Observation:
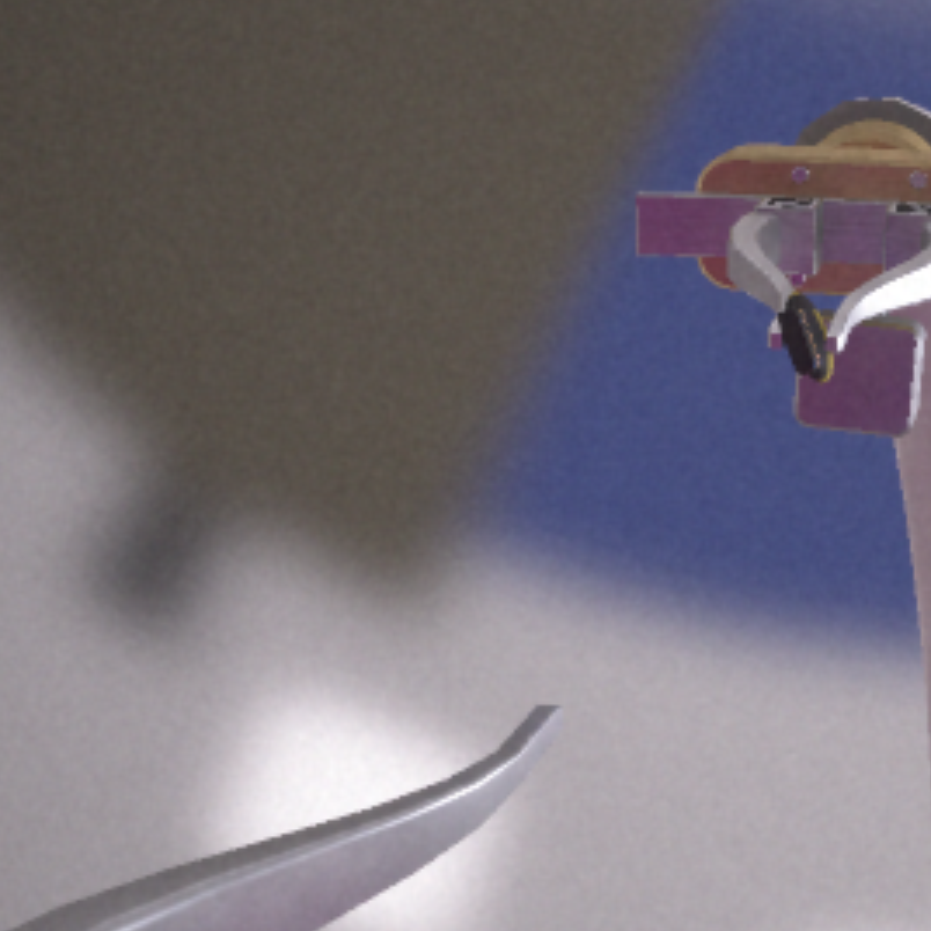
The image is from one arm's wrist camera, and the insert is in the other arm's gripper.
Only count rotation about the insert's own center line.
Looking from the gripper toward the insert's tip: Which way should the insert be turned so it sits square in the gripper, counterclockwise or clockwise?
counterclockwise

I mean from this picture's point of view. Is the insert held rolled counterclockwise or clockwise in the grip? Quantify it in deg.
counterclockwise, 22°
